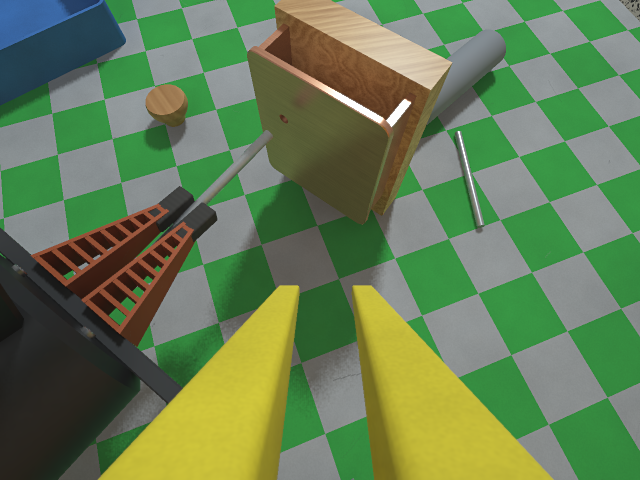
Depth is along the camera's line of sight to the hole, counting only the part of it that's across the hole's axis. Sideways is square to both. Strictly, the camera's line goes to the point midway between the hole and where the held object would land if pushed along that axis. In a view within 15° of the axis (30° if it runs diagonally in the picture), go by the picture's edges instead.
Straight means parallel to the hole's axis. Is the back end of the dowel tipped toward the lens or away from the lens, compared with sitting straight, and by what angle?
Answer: Away from the lens, 8°
